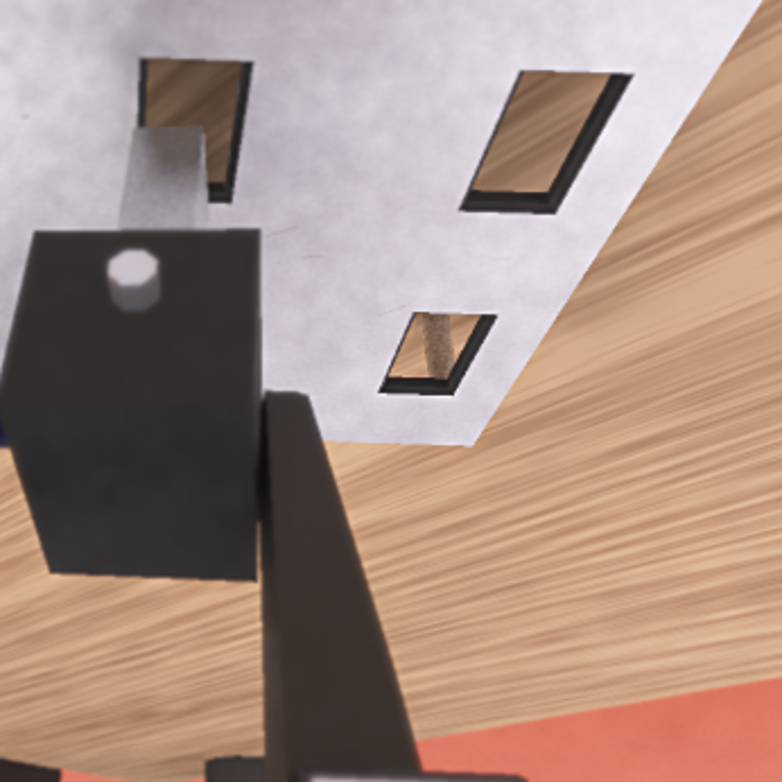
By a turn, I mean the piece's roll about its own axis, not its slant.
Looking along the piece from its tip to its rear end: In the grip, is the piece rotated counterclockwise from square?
No
